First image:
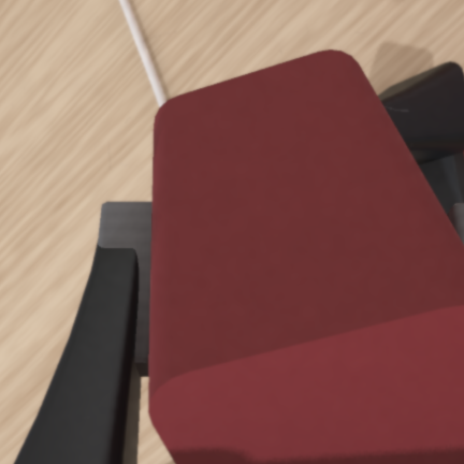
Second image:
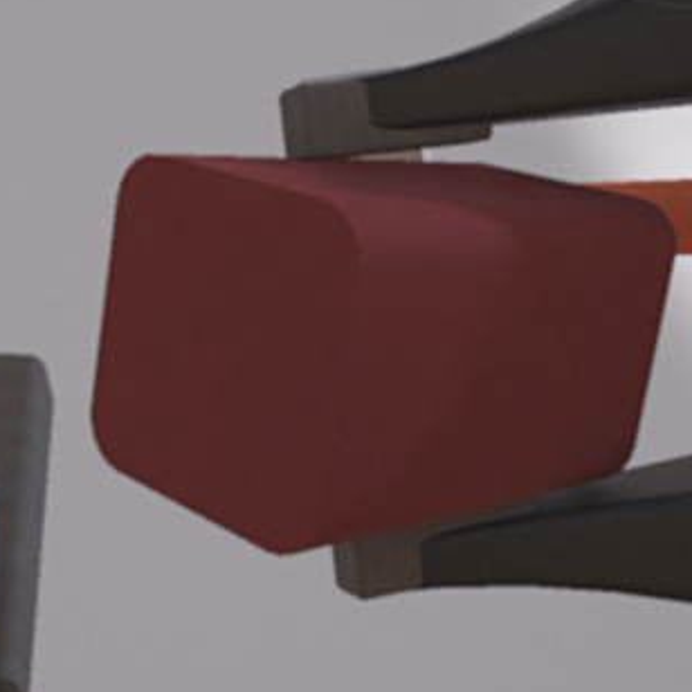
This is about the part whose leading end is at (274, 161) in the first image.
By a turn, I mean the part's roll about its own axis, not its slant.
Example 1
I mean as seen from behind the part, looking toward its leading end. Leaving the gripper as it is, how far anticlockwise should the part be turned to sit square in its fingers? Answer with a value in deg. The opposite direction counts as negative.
-17.0

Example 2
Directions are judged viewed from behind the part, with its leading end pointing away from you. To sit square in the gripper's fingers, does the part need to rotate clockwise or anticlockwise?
Clockwise

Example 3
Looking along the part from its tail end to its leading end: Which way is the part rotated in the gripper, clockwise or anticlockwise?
Anticlockwise

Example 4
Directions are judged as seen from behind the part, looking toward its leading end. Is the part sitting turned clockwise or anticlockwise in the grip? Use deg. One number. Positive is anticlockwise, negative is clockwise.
17.0
